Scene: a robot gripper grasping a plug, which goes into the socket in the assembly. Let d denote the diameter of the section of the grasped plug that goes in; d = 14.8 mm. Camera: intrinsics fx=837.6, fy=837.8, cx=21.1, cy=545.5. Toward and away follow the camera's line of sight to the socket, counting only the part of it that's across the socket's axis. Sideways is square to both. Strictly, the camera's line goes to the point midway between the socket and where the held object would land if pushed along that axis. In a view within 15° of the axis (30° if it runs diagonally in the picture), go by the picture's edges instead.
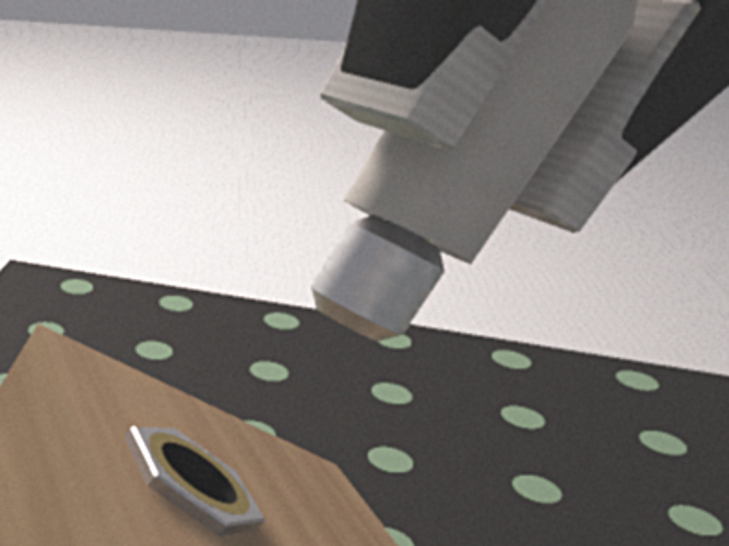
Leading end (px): (347, 324)
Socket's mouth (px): (199, 472)
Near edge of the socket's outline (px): (188, 484)
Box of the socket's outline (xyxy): [161, 442, 237, 504]
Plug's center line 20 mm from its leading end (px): (433, 189)
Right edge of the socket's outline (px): (236, 501)
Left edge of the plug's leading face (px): (315, 307)
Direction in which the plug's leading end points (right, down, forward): [-0.41, 0.80, 0.44]
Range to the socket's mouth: 13.9 cm
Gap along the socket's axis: 30.6 mm
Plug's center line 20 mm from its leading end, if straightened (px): (451, 199)
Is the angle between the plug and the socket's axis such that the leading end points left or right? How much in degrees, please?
8° right
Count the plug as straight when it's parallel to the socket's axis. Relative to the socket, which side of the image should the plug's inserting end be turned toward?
Left
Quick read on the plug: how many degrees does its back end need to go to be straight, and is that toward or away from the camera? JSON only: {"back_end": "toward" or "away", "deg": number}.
{"back_end": "toward", "deg": 3}
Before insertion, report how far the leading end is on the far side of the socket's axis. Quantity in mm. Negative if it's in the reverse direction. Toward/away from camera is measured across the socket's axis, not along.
+2.8
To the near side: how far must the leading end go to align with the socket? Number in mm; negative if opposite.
+2.8
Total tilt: 8°
